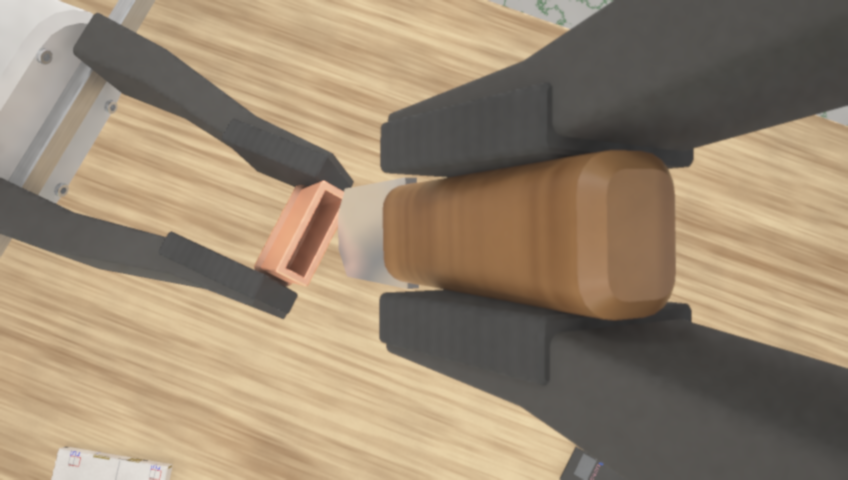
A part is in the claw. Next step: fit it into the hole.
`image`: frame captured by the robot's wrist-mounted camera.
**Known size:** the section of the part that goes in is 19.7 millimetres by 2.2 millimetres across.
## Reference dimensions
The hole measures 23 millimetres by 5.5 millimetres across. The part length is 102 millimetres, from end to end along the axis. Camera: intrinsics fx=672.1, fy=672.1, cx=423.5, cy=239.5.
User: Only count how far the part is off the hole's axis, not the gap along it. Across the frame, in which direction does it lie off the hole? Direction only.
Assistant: right
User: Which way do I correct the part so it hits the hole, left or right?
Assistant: left
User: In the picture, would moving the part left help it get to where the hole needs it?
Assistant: Yes
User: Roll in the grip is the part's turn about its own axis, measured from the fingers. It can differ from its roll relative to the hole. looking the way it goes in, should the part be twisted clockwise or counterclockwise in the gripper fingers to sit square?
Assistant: clockwise
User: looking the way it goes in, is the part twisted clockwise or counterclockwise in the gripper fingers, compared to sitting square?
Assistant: counterclockwise
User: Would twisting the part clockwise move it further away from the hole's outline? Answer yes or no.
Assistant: No
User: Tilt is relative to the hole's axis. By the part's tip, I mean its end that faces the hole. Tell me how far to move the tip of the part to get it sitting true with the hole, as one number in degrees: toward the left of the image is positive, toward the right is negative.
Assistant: -2°
